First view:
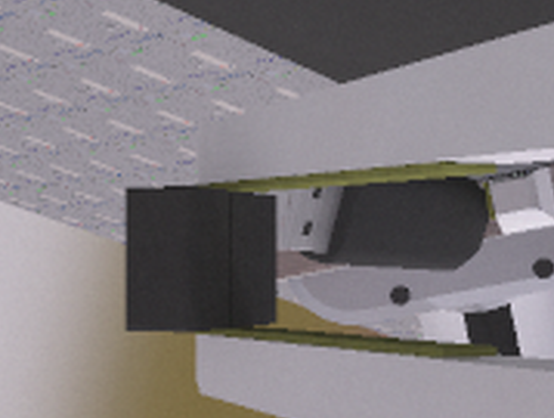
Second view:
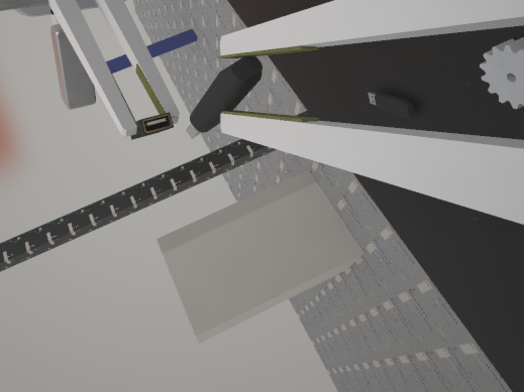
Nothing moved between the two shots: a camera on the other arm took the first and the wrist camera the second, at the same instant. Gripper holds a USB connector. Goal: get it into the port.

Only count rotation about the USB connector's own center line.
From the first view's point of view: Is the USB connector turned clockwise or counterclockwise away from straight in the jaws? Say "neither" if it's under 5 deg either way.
clockwise
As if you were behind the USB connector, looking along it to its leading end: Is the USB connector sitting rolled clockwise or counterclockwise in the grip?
counterclockwise
